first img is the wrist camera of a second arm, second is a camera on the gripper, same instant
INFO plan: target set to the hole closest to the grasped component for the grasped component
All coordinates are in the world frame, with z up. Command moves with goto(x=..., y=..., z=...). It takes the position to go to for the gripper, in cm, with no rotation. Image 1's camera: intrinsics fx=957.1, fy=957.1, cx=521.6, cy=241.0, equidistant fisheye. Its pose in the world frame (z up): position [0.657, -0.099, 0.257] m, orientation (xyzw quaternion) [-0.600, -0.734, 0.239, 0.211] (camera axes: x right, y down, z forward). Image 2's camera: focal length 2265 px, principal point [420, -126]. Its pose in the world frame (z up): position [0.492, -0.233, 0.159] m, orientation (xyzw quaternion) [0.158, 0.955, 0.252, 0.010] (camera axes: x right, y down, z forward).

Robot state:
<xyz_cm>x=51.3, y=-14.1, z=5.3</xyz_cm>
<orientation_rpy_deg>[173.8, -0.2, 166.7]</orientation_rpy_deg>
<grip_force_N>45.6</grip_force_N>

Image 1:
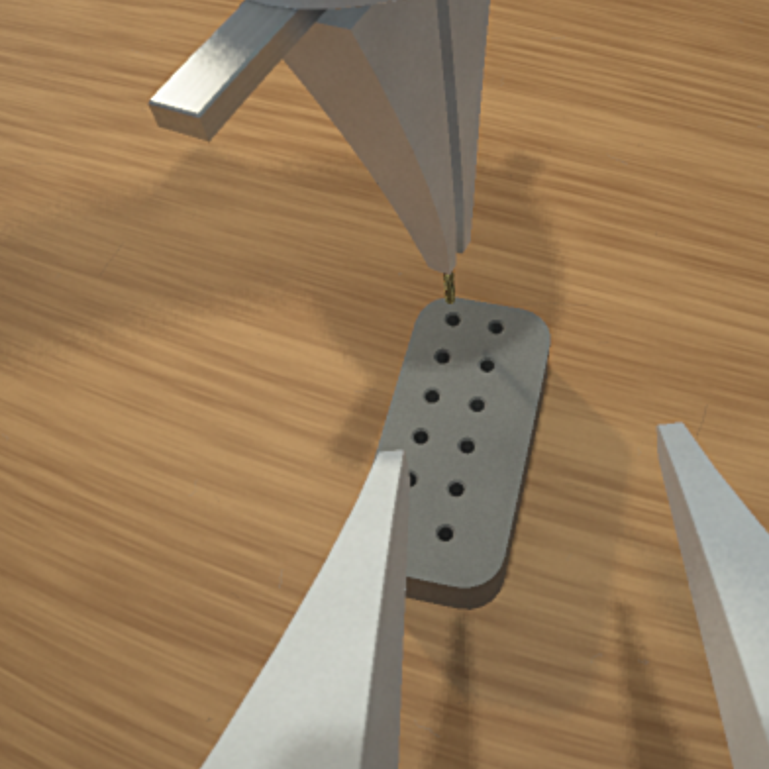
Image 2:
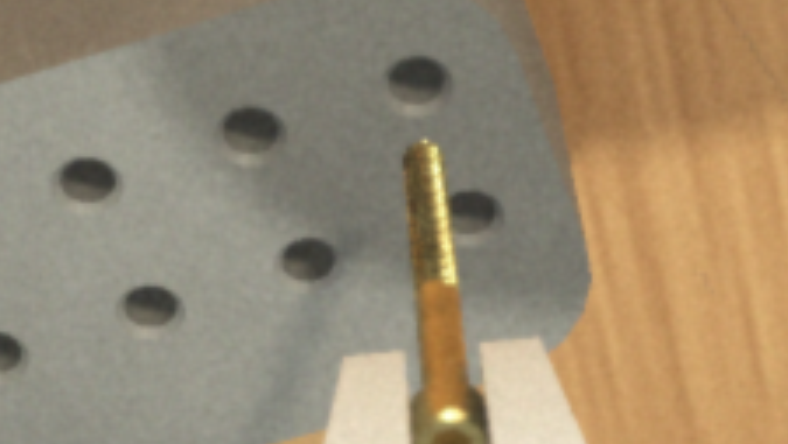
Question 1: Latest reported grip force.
45.6 N

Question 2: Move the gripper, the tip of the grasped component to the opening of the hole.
goto(x=51.3, y=-14.0, z=4.3)
